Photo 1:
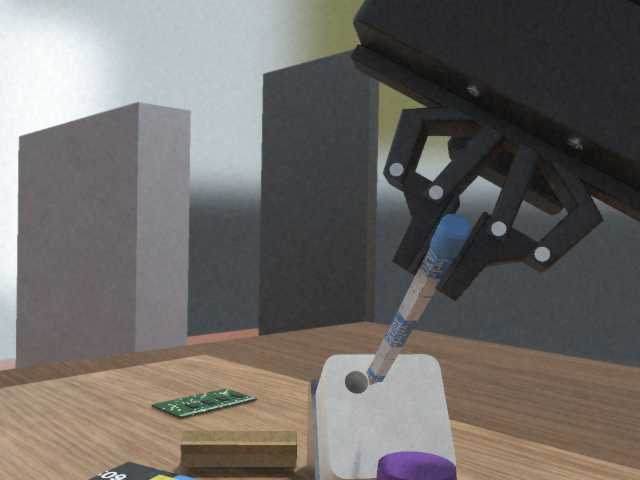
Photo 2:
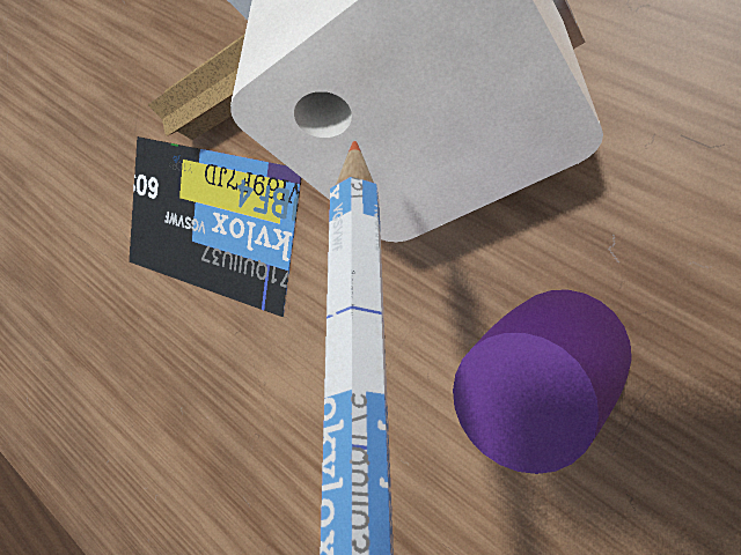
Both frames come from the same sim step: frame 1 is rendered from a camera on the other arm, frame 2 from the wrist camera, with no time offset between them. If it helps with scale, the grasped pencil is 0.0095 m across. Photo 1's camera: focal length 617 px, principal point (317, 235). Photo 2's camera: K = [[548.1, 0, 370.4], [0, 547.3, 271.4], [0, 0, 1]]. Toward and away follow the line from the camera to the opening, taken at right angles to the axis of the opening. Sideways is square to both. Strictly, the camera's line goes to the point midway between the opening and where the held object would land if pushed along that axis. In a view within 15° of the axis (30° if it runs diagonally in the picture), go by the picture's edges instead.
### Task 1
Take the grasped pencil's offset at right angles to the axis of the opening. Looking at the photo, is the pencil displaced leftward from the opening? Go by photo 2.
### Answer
No
